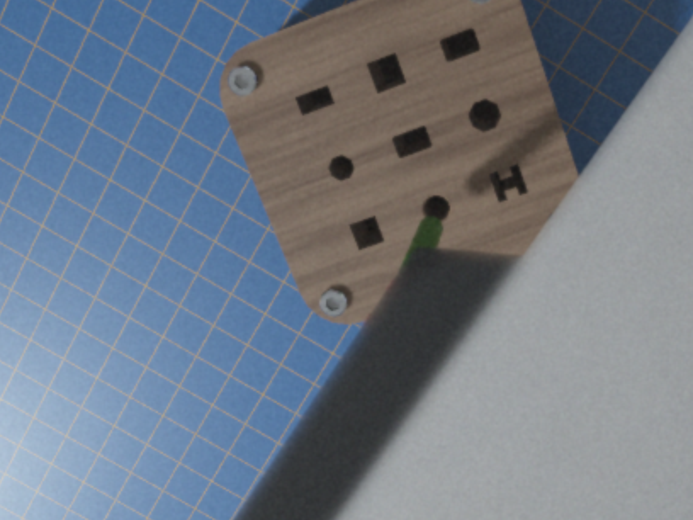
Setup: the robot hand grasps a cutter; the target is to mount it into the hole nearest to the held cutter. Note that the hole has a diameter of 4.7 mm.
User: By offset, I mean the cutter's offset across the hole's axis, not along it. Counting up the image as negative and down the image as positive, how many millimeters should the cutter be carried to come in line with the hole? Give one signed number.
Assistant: -1 mm
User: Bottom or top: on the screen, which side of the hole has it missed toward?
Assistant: bottom
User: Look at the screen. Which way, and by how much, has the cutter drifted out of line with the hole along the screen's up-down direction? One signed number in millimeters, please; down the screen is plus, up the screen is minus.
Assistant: +1 mm
